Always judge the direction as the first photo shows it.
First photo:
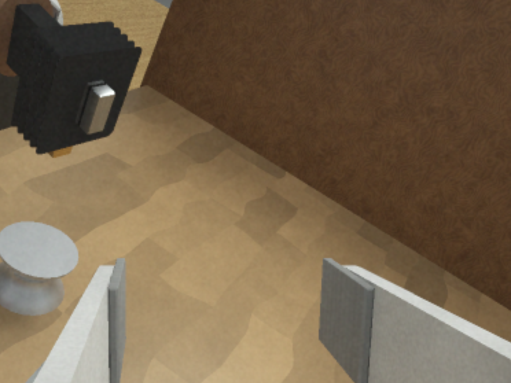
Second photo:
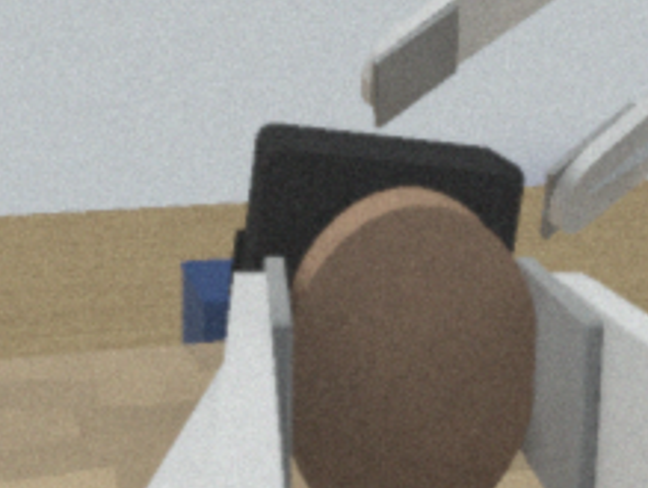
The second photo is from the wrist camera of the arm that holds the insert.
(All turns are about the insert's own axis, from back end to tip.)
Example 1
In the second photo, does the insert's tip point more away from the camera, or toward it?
Away
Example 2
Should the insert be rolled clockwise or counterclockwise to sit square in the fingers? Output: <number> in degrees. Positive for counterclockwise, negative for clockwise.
-7
